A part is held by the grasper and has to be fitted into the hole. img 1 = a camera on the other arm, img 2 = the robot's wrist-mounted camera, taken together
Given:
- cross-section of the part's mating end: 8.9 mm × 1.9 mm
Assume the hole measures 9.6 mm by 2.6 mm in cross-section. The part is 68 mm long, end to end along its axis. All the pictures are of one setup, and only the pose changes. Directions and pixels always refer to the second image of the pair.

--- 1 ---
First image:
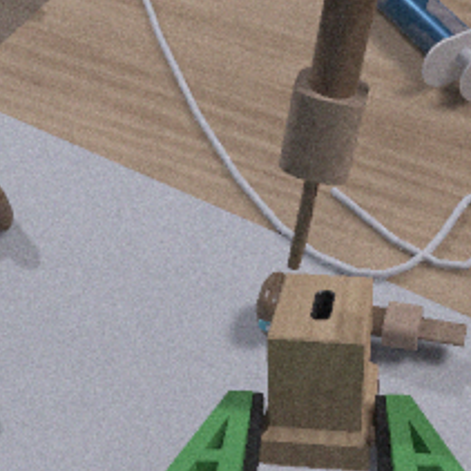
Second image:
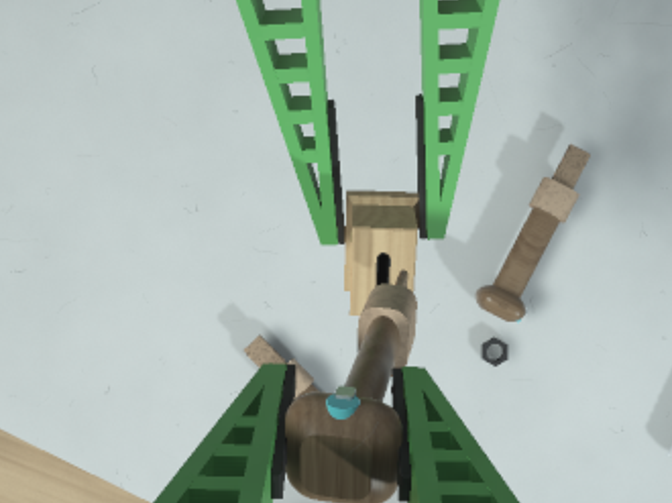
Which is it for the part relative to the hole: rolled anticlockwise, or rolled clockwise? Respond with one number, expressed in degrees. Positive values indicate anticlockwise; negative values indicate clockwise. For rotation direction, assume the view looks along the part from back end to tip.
0
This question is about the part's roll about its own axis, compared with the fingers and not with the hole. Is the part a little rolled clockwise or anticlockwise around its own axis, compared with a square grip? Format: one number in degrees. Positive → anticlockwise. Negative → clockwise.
0
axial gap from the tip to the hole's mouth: 7.7 mm

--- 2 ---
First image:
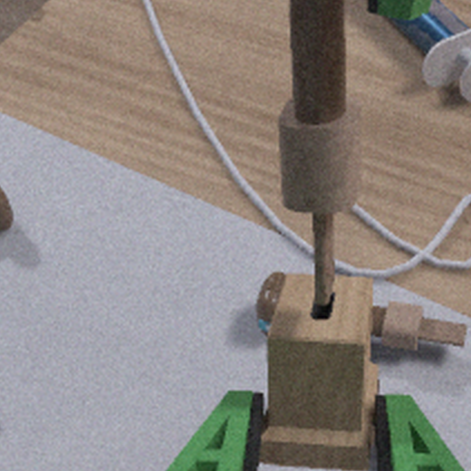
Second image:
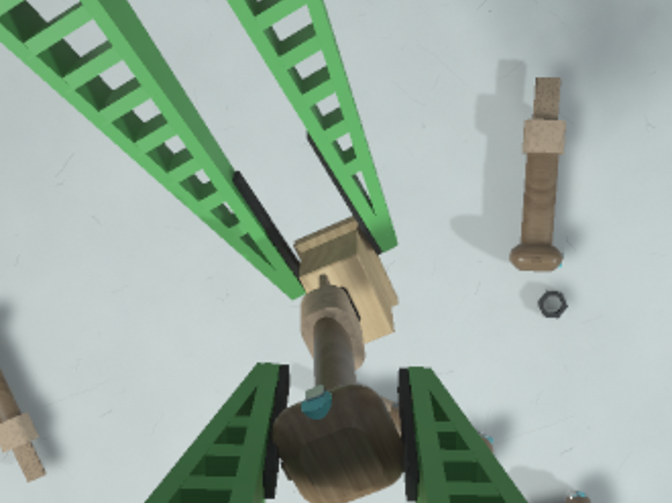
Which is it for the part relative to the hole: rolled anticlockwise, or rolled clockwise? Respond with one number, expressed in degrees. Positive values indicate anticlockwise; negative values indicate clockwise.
-1
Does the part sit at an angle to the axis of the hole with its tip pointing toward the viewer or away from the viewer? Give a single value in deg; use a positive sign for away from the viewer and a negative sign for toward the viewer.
1
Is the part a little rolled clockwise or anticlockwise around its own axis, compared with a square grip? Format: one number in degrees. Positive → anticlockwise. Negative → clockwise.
24
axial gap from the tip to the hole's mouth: 6.2 mm

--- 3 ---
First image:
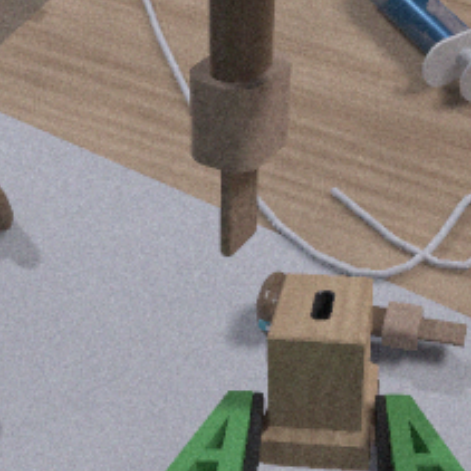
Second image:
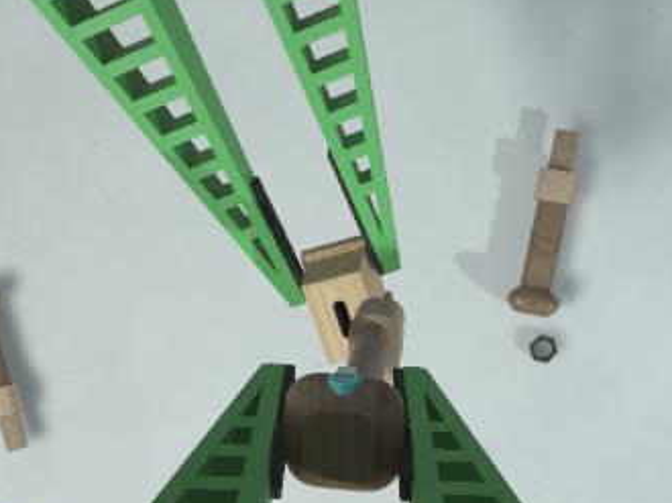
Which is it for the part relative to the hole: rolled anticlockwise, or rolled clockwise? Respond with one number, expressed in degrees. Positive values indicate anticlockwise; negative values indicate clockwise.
-18
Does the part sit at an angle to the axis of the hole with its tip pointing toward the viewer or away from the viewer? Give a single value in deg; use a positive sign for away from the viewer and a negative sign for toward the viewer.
5
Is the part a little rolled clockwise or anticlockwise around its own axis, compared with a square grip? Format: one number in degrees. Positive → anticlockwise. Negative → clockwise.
-1
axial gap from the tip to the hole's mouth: 11.7 mm

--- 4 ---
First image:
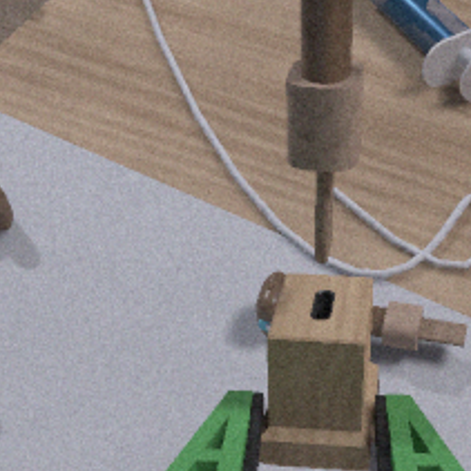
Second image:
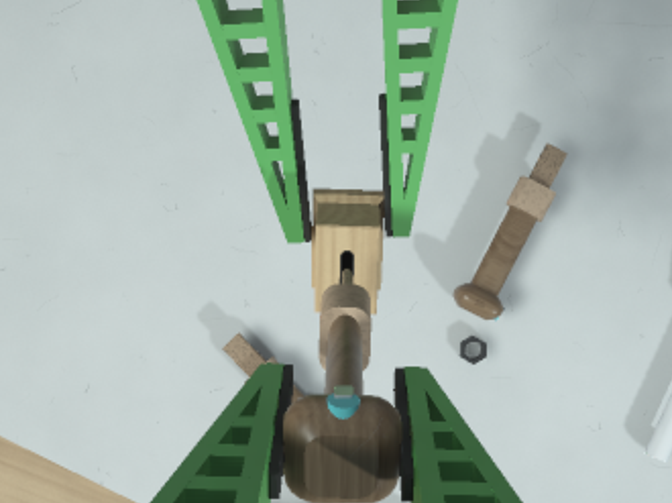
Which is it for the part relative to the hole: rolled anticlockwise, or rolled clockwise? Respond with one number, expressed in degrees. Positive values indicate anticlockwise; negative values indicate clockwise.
0
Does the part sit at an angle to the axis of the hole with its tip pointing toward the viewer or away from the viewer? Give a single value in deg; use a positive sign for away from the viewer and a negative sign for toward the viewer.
0
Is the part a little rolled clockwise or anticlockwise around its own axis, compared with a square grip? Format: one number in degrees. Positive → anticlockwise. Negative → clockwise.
0
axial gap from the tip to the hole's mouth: 9.1 mm
